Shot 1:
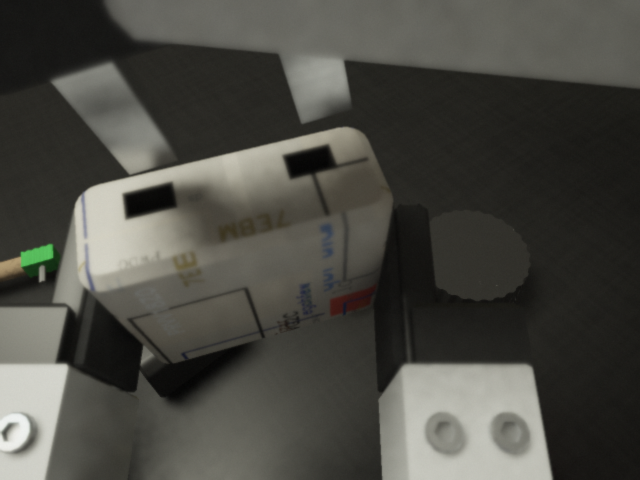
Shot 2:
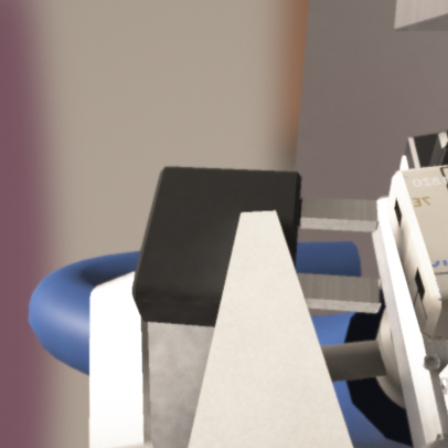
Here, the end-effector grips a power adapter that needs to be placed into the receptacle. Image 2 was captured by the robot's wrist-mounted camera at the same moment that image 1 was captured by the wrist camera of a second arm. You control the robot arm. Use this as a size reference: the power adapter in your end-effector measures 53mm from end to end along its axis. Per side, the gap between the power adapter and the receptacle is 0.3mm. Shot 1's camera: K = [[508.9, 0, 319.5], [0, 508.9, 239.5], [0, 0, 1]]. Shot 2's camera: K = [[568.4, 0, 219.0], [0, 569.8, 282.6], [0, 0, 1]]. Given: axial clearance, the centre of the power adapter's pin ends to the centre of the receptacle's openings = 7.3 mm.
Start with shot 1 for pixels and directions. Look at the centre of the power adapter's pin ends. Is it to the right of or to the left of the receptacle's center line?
right
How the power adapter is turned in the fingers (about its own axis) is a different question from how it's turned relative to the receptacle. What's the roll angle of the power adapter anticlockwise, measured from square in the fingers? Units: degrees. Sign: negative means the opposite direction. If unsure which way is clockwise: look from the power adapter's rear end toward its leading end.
0
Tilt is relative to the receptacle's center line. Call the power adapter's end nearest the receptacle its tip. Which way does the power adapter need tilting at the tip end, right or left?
Left
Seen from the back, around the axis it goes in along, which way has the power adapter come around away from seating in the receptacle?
Clockwise
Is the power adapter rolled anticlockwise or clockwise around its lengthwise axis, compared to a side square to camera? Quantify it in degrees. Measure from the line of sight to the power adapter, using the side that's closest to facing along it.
12° clockwise
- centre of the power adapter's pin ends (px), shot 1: (238, 132)
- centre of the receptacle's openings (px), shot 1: (231, 180)
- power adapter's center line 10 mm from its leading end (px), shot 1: (208, 70)
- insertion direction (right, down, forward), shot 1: [0.02, 0.50, 0.87]
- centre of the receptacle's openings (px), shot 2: (408, 246)
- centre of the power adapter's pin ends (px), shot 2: (378, 254)
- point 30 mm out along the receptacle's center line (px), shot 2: (277, 258)
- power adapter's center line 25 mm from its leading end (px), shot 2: (267, 247)
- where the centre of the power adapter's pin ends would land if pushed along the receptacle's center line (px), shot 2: (411, 251)
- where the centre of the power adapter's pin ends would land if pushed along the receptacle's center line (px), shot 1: (247, 169)
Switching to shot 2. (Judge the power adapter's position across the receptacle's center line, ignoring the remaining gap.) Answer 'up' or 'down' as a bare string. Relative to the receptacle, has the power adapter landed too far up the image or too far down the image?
down
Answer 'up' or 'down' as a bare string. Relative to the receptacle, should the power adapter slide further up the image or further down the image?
up
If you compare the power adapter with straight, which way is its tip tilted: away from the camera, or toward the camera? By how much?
Toward the camera, 4 degrees
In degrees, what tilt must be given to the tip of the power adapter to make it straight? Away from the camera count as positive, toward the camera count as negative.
+4°
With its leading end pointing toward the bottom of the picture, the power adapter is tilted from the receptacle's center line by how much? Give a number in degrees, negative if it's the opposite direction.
+9
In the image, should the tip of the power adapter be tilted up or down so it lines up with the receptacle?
up
